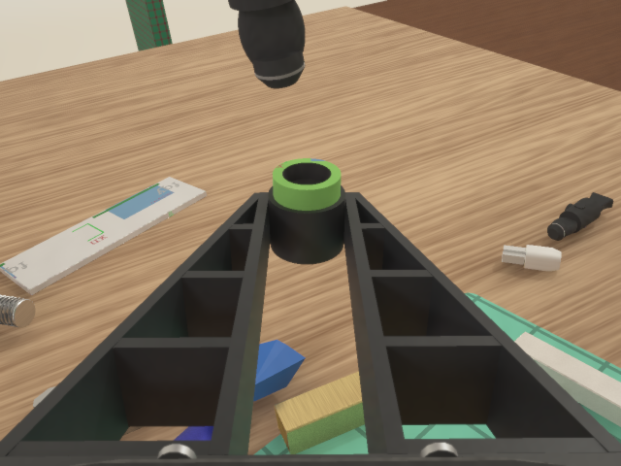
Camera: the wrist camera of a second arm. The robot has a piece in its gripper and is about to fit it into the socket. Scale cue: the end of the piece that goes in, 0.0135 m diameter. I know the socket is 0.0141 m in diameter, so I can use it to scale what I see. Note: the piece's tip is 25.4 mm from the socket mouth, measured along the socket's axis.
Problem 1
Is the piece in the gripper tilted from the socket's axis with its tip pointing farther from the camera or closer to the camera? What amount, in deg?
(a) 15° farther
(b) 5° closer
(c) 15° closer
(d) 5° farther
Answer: d
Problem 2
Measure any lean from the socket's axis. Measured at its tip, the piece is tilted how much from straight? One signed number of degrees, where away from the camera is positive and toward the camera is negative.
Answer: +5°
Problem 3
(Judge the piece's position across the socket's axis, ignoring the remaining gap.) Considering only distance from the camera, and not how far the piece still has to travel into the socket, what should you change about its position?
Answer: Move it closer to the camera
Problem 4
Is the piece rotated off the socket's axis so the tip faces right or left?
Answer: right
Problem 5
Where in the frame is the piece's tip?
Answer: (282, 81)
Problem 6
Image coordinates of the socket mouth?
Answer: (306, 173)
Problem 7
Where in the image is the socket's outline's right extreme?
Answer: (331, 173)
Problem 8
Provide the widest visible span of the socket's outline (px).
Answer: 49
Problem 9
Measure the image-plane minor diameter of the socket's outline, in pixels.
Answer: 22
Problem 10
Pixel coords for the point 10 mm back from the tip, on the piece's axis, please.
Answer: (274, 45)
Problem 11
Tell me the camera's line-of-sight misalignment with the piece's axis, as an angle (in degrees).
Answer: 68
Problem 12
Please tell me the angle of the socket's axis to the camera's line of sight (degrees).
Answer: 63
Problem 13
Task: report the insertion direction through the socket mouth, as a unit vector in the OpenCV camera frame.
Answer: [0.00, 0.84, 0.55]
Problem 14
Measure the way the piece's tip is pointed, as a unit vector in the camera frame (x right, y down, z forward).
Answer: [0.17, 0.78, 0.61]
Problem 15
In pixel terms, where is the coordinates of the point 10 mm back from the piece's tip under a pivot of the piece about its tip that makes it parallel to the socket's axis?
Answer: (281, 43)
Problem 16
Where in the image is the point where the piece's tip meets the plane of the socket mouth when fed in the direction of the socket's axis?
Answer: (284, 166)
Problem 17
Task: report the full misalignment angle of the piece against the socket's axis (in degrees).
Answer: 11
